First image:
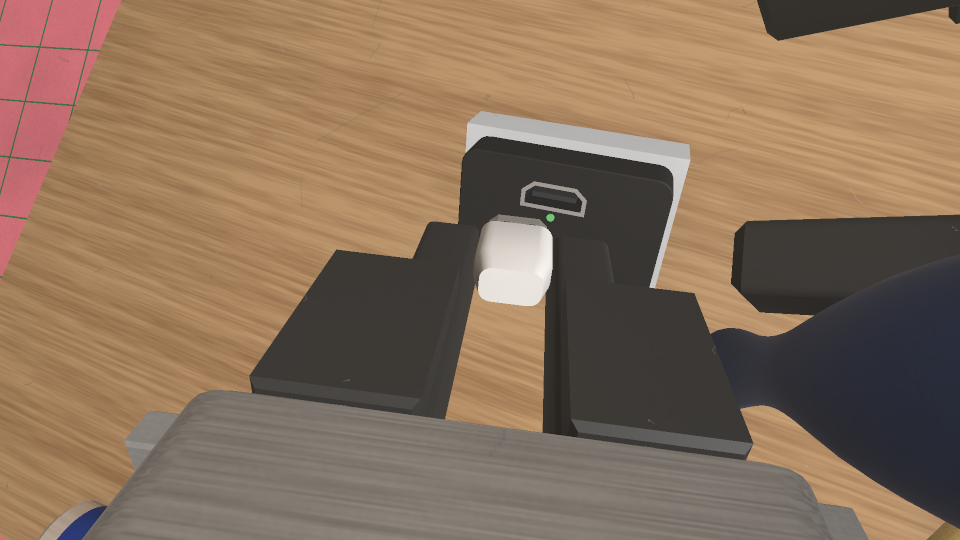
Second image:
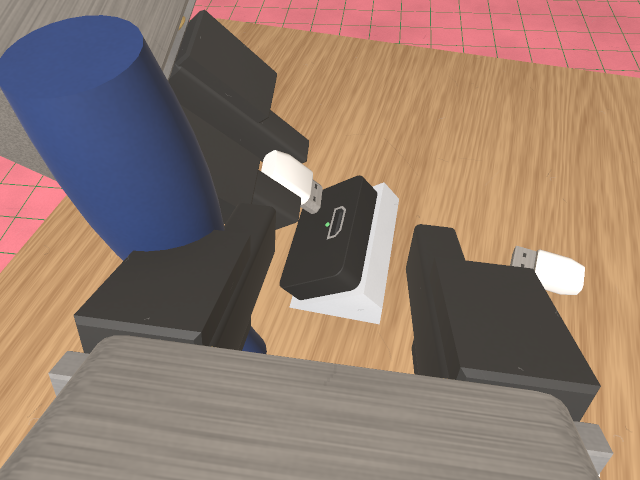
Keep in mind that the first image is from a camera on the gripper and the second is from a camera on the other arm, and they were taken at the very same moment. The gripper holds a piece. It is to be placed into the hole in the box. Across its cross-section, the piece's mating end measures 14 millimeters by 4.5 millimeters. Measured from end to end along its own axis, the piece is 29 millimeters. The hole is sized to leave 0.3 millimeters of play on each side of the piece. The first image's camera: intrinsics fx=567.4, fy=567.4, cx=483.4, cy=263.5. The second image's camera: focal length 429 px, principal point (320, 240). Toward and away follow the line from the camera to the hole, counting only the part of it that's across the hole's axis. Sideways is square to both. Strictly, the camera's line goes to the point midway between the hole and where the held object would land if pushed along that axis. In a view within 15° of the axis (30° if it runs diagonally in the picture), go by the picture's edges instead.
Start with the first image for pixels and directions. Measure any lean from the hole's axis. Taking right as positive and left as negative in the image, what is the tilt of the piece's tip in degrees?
-10°

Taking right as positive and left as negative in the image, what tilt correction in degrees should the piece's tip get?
10°

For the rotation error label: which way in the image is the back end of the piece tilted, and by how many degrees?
Right, 10°

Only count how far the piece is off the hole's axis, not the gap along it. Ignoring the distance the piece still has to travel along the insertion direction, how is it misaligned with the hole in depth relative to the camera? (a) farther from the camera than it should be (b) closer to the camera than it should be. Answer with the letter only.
a

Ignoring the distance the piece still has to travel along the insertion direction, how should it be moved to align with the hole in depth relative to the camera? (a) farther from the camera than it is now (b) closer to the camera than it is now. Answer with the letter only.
b

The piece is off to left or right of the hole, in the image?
Left

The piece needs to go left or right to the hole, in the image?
Right
